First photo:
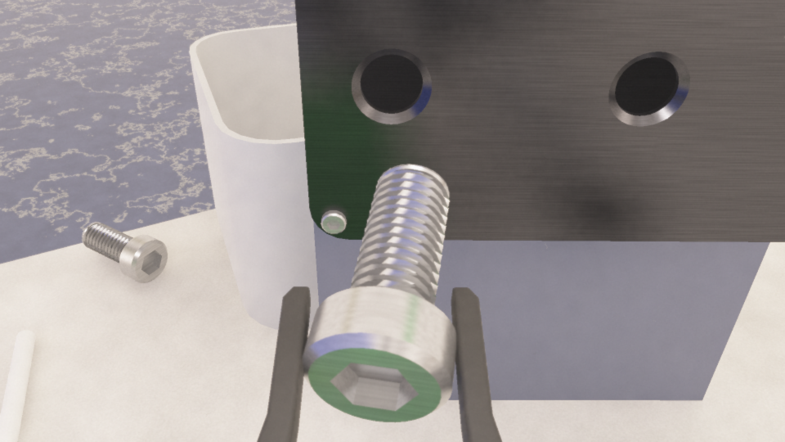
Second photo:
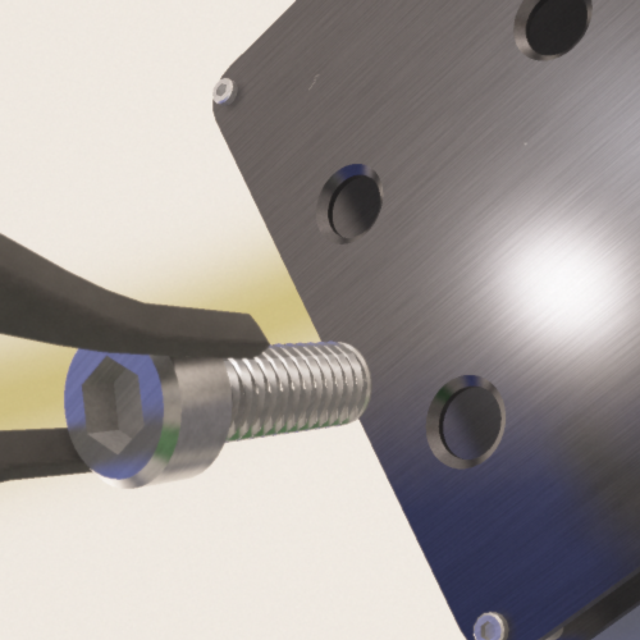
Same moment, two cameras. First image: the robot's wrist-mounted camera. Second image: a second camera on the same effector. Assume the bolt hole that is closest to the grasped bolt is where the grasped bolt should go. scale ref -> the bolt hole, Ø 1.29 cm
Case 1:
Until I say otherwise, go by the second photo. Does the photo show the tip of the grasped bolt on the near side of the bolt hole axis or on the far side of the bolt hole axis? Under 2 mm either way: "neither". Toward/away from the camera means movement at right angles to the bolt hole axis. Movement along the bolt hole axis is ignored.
near side
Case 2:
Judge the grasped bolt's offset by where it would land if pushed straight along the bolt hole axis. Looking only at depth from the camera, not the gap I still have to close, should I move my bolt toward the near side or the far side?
Toward the far side.
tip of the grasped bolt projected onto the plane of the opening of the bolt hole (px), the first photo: (406, 96)
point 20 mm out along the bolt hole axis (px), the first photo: (392, 133)
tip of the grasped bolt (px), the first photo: (413, 191)
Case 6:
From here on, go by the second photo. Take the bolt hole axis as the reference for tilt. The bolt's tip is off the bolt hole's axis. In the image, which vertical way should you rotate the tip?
Down
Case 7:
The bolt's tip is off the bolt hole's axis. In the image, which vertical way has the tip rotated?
Up
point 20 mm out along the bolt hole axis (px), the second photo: (392, 403)
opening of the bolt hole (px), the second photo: (464, 421)
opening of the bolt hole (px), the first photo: (391, 87)
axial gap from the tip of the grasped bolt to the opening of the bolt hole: 36.3 mm
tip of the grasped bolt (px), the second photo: (341, 383)
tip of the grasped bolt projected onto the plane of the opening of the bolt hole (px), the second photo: (482, 419)
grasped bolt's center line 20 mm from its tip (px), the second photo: (226, 394)
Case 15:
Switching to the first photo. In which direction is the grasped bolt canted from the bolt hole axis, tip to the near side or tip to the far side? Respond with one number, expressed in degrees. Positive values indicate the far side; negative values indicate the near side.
-9
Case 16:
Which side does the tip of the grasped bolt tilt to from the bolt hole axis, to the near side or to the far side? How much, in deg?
9 degrees to the near side
